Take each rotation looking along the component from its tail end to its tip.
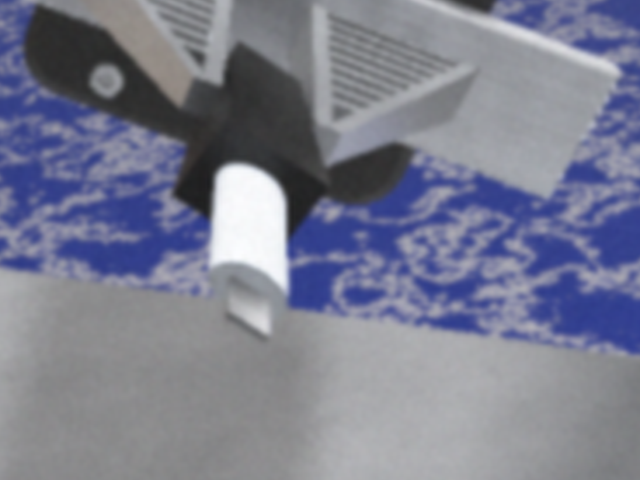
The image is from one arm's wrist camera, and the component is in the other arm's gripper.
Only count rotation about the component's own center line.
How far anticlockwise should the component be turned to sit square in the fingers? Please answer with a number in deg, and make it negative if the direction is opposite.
-12.0
